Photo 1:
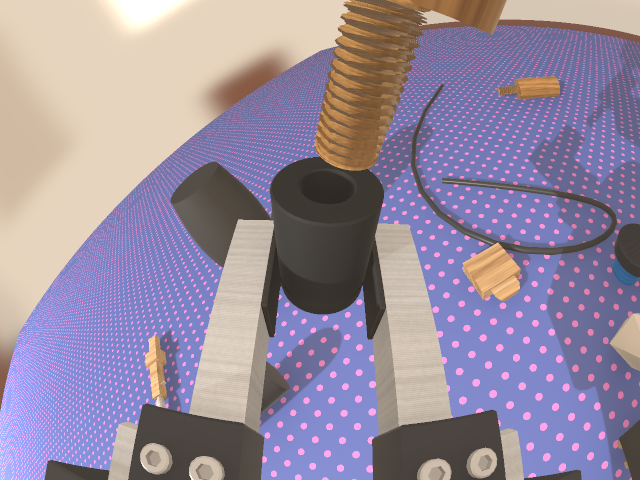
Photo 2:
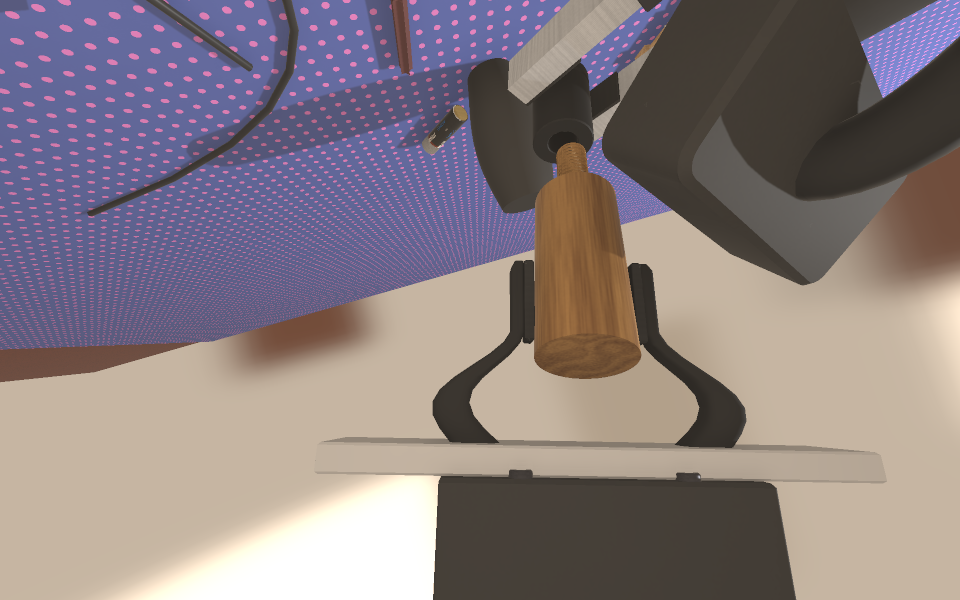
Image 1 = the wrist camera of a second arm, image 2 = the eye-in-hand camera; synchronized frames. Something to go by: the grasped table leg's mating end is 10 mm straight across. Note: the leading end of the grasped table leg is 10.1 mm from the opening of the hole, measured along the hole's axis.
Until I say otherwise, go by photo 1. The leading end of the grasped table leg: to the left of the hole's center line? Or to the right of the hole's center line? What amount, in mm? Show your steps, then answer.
Leading end at (345, 151), hole at (327, 184)
Gap along the axis ≈ 10.1 mm
Pushed straight in, it lands at (341, 201)
Its miss has a component of 14.9 px right
Scale that way ≈ 5.57 px/mm
Offset = 14.9 / 5.57 = 2.7 mm
Answer: right, 2.7 mm

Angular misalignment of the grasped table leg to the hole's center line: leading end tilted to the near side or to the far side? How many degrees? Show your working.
If it were straight, the grasped table leg would be seen about 61° from end-on
It's seen about 55° from end-on
Its rear end leans 61 - 55 = 6° to the near side, so its leading end points to the far side
Answer: far side, 6°

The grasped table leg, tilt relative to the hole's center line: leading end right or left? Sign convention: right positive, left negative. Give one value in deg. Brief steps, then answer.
Leading end at (345, 151)
20 mm back along its center line: (382, 22)
If it were straight, that would be at (355, 16)
The difference has a component of 26.0 px right
At about 8.46 px/mm, that's 26.0 / 8.46 = 3.1 mm
Its rear end leans asin(3.1 / 20) = 9° that way, so its leading end points left
Answer: -9

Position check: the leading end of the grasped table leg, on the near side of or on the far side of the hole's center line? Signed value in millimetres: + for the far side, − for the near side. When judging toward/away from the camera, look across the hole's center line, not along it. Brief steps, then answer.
Photo 1: leading end at (345, 151), hole at (327, 184)
Photo 2: leading end at (571, 154), hole at (562, 143)
Let g be the gap along the axis, d the offset away from photo 1's camera, and s the offset to the right in photo 1
s ≈ 2.7 mm
In photo 1 it looks 5.3 mm out along the axis: 0.81 g + 0.59 d - 0.02 s = 5.3
In photo 2 it looks 2.5 mm across the axis (right is positive): -0.84 d - 0.54 s = 2.5
Solving: g = 10.0 mm, d = -4.7 mm
Answer: -4.7
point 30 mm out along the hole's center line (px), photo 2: (566, 213)
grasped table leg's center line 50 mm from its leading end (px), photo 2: (579, 272)
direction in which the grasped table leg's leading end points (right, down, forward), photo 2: [0.08, -0.83, 0.55]
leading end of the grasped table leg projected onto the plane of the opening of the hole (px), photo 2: (569, 132)

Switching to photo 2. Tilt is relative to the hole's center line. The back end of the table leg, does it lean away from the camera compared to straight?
No
